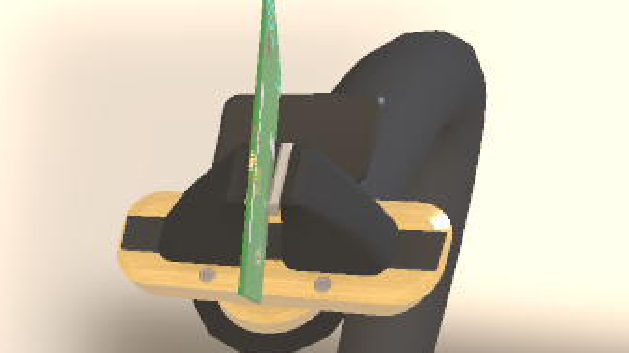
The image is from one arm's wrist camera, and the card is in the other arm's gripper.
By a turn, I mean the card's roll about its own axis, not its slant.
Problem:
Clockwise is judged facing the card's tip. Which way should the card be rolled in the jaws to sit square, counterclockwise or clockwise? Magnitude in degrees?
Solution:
Clockwise, 7°

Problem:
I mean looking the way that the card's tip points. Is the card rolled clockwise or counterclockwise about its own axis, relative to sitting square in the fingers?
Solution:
Clockwise

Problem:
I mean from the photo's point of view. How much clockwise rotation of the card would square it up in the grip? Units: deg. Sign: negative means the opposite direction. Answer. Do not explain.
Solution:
7
